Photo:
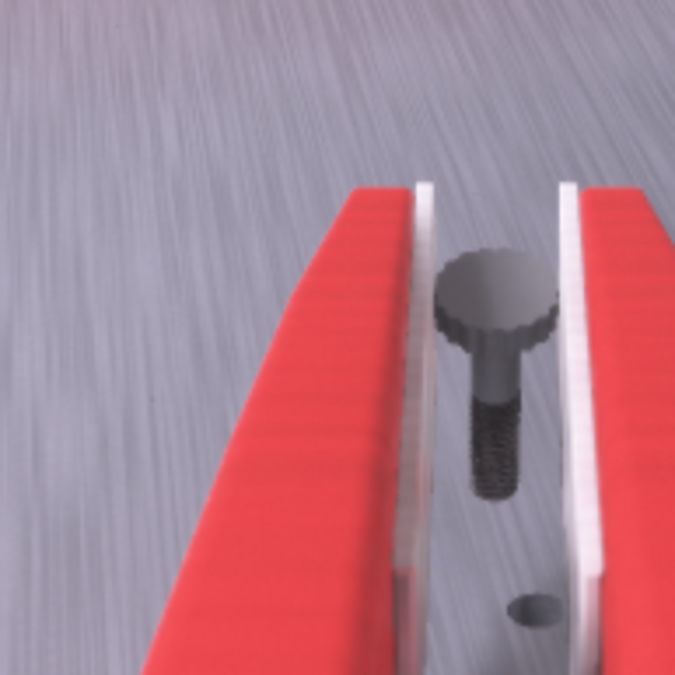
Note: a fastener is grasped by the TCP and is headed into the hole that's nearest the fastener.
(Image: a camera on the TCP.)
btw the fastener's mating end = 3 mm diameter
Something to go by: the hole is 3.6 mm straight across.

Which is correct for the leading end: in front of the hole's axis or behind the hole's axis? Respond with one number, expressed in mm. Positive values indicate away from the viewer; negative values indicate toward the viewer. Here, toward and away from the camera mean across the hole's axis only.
3
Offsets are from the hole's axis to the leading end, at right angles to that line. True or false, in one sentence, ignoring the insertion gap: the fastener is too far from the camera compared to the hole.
True, it is too far from the camera.
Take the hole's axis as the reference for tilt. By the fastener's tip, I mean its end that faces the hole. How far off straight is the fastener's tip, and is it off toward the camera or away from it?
13.8°, away from the camera
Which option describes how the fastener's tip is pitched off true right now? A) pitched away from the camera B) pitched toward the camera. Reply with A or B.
A
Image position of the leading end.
(494, 485)
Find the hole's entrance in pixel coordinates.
(537, 610)
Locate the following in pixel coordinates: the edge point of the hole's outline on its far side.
(537, 593)
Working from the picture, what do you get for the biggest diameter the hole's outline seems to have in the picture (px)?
61 px
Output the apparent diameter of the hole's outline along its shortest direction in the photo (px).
34 px
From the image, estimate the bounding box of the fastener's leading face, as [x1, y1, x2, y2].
[469, 467, 519, 503]
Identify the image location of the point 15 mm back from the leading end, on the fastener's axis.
(496, 296)
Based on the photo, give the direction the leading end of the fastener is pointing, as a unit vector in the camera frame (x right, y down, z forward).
[0.01, 0.79, 0.61]
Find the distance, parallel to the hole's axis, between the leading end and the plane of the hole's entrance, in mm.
7 mm
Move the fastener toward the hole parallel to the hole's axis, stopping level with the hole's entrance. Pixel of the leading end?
(494, 580)
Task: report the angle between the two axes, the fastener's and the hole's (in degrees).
13.9°
